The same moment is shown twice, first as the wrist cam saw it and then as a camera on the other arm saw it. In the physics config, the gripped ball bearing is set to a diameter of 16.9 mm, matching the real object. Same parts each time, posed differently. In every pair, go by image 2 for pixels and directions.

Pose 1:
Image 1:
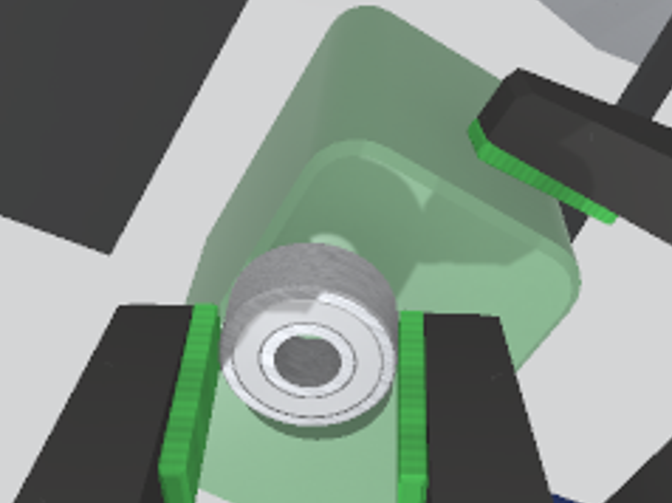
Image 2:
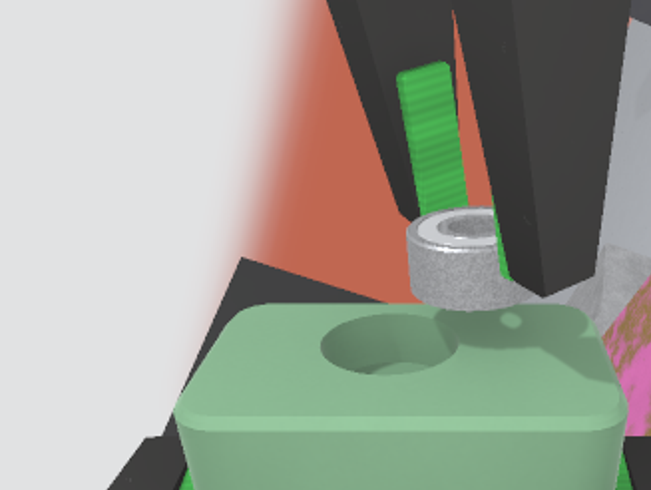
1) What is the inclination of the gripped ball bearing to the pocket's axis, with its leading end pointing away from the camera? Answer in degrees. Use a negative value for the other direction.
1
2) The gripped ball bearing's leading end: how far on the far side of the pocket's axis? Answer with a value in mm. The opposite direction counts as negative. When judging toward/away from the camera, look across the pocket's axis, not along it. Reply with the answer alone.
6
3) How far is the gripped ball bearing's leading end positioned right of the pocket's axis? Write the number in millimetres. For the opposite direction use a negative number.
11
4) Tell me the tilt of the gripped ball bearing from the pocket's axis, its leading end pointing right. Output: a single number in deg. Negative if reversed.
3
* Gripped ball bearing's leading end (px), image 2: (475, 283)

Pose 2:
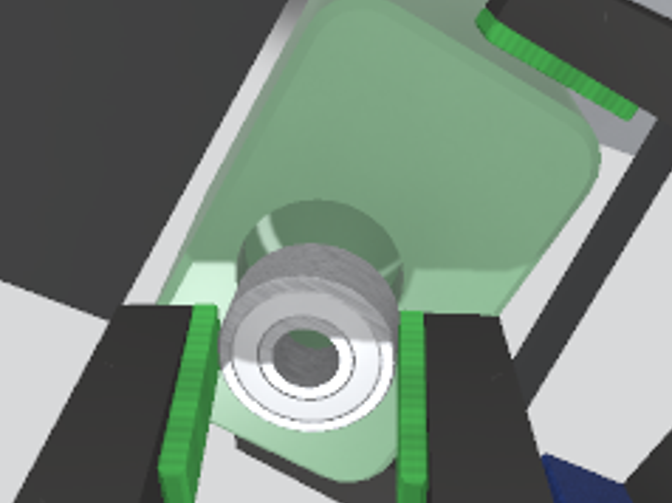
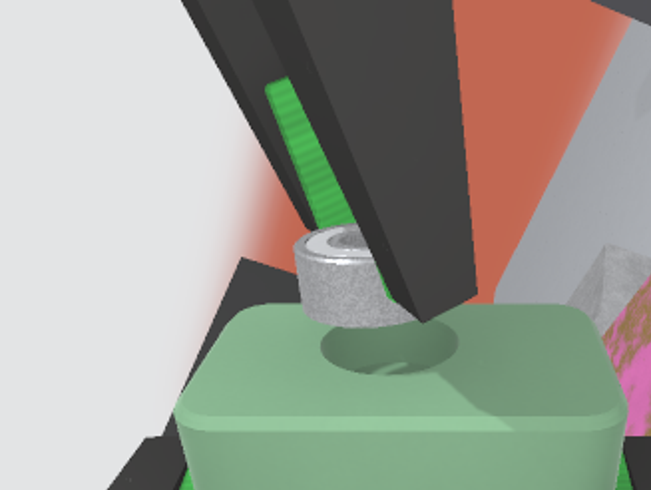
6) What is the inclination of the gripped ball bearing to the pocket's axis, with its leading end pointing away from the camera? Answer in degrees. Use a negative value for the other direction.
-3
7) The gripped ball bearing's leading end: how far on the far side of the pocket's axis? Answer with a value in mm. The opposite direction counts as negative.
-1
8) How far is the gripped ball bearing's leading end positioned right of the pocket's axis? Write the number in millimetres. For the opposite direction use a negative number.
-2
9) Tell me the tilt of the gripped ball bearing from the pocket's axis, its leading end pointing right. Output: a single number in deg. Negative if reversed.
1
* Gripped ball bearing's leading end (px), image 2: (373, 301)

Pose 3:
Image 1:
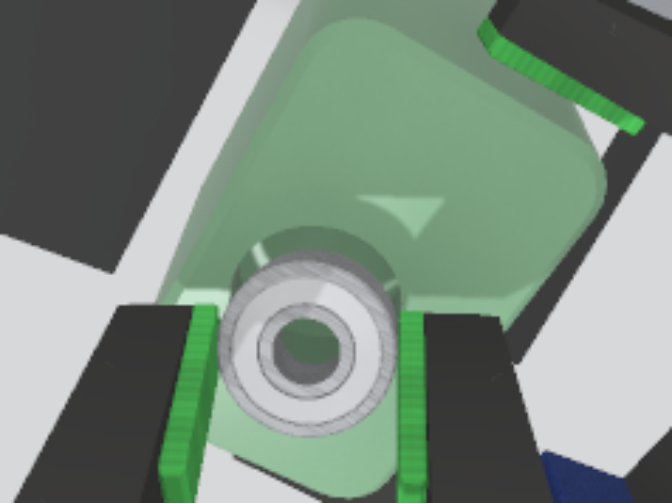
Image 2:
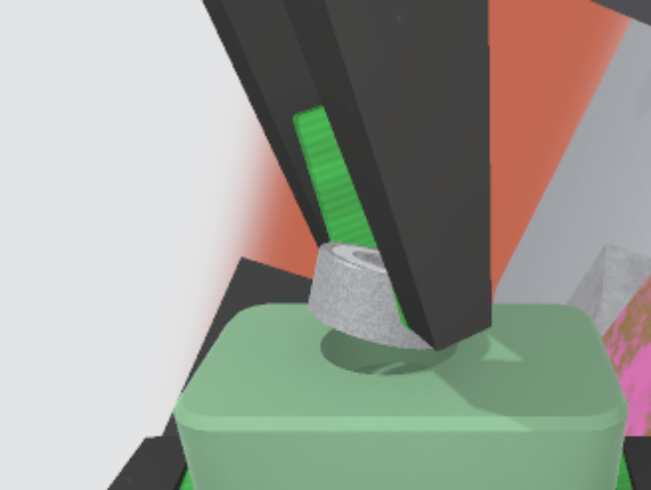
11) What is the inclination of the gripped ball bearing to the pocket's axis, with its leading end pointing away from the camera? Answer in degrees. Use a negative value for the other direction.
-9
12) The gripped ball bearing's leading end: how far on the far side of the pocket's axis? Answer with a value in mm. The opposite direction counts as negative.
-1
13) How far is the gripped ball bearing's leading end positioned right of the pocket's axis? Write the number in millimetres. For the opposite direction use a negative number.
-2
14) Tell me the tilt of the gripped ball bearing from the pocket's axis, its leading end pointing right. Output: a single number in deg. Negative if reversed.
-17
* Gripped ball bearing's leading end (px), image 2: (376, 323)

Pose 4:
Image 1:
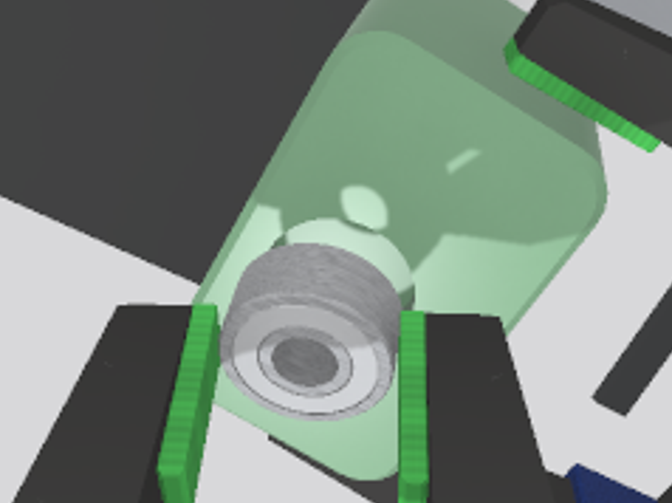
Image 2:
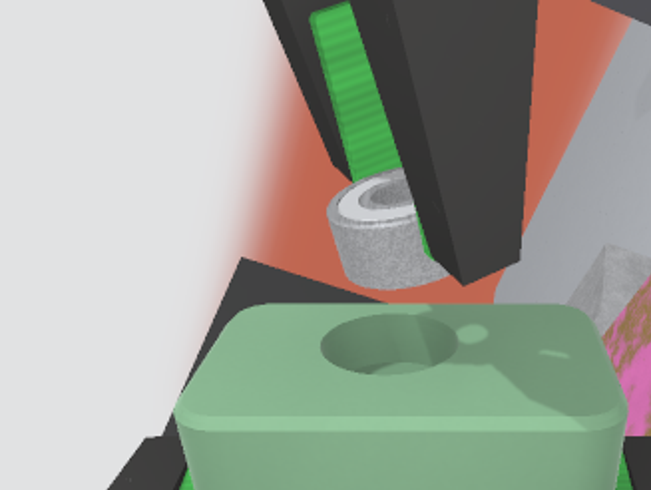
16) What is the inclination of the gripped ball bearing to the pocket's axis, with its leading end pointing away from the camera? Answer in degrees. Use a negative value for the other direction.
6
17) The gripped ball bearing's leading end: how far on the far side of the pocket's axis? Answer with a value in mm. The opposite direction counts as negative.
1
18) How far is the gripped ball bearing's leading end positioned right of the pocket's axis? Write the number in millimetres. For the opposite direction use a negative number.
3
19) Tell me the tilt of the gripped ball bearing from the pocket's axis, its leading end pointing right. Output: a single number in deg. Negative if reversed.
11
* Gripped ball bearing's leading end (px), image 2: (412, 253)
